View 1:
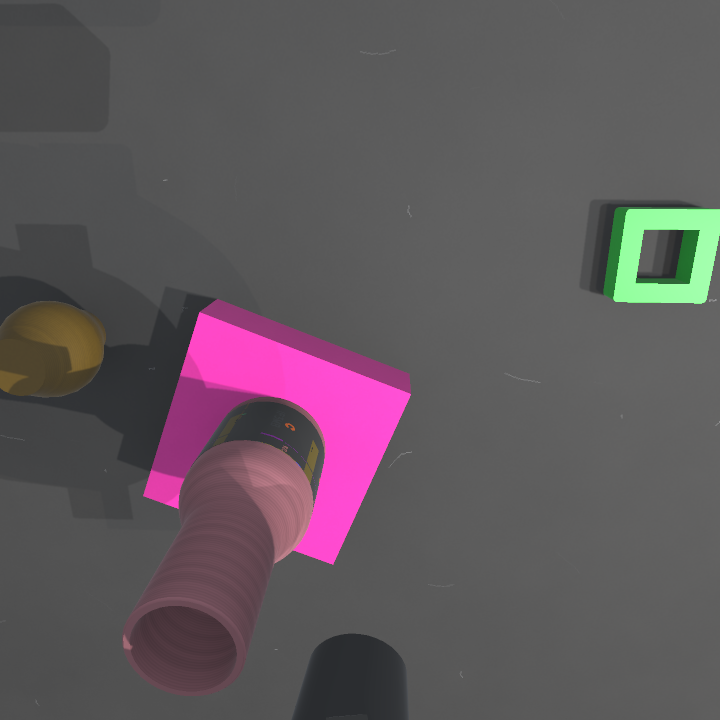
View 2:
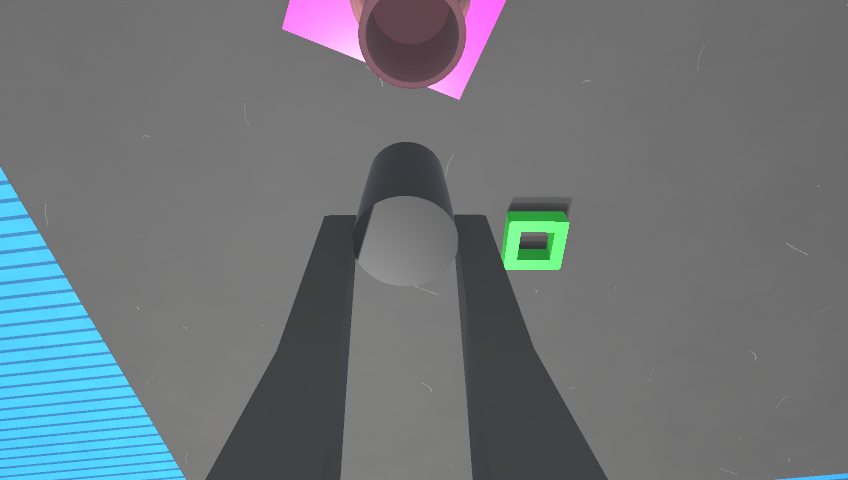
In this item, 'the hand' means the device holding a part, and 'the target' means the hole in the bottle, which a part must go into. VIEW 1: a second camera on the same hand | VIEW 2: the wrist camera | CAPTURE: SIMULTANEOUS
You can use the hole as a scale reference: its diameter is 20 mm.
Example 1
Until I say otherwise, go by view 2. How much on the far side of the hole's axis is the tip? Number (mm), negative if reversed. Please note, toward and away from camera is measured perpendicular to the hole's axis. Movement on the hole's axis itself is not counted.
32
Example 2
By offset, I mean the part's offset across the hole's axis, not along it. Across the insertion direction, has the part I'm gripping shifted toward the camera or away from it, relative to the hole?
It has shifted away from the camera.
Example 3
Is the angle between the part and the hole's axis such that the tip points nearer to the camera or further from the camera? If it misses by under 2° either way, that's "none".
further
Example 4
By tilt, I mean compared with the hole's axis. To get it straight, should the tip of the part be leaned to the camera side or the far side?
Lean it 2.9° to the camera side.
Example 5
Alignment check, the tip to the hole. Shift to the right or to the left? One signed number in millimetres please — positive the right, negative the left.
2
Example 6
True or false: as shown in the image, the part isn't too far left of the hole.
False
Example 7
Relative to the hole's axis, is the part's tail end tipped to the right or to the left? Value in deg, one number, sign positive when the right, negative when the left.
-0.6
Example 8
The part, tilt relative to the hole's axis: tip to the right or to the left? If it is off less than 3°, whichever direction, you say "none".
none
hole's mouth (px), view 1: (183, 649)
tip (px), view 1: (357, 672)
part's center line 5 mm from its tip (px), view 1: (354, 697)
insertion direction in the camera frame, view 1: [0.05, -0.32, 0.95]
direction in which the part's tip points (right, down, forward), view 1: [0.10, -0.32, 0.94]
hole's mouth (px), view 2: (412, 36)
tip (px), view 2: (406, 176)
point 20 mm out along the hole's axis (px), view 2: (413, 65)
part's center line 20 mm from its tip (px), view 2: (405, 216)
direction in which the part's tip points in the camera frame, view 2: [-0.01, -0.51, 0.86]
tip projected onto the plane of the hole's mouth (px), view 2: (406, 171)
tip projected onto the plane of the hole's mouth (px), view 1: (358, 661)
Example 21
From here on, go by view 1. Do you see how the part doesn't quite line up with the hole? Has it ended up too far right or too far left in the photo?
It's ended up too far right.
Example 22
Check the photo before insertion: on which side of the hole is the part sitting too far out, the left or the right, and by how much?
The right, 32 mm
